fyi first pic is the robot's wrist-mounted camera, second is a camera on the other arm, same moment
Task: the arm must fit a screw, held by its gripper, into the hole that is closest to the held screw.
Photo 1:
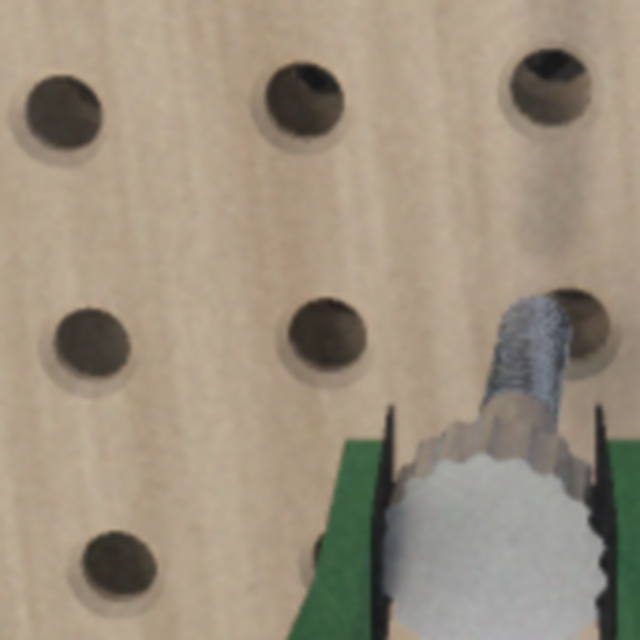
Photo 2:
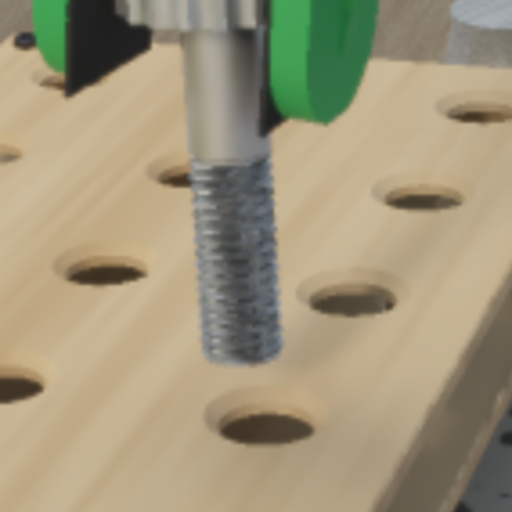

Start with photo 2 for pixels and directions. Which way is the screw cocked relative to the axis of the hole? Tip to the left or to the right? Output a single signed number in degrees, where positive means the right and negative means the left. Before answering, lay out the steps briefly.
Tip at x=242, y=353
30 mm back along its center line: x=227, y=114
If it were straight, that would be at x=231, y=119
The difference has a component of 4.1 px to the left
At about 8.73 px/mm, that's 4.1 / 8.73 = 0.5 mm
Its back end leans asin(0.5 / 30) = 1° that way, so its tip points to the right
So: 1

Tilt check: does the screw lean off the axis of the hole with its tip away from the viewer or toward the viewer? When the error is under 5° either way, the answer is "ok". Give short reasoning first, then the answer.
Tip at x=242, y=353
30 mm back along its center line: x=227, y=114
If it were straight, that would be at x=231, y=119
The difference has a component of 5.1 px away from the viewer
At about 3.09 px/mm, that's 5.1 / 3.09 = 1.7 mm
Its back end leans asin(1.7 / 30) = 3° that way, so its tip points toward the viewer
So: ok

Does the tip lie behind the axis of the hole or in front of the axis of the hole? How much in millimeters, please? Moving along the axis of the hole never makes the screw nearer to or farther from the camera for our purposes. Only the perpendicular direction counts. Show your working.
Photo 2: tip at x=242, y=353, hole at x=266, y=414
Photo 1: tip at x=535, y=327, hole at x=569, y=331
Let g be the gap along the axis, d the offset away from photo 2's camera, and s the offset to the right in photo 2
s ≈ -2.5 mm
In photo 2 it looks 7.4 mm out along the axis: 0.88 g + 0.48 d = 7.4
In photo 1 it looks -0.1 mm out along the axis: 0.49 g - 0.77 d - 0.4 s = -0.1
Solving: g = 5.7 mm, d = 5.0 mm
So: behind, 5.0 mm

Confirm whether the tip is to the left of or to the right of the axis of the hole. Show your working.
Tip at x=242, y=353, hole at x=266, y=414
Gap along the axis ≈ 5.7 mm
Pushed straight in, it lands at x=244, y=394
Its miss has a component of 21.4 px to the left
Scale that way ≈ 8.41 px/mm
Offset = 21.4 / 8.41 = 2.5 mm
So: left
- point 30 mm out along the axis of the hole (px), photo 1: x=561, y=461
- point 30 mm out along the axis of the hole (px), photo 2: x=257, y=180
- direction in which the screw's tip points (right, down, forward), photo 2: [0.09, 0.94, 0.32]
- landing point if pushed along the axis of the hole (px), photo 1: x=538, y=306
